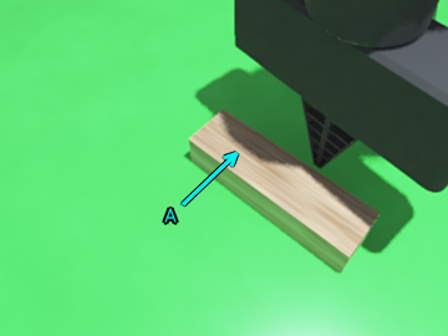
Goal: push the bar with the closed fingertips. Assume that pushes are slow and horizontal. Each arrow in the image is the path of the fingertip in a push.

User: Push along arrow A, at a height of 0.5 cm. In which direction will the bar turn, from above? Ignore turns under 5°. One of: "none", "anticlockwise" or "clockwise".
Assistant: clockwise
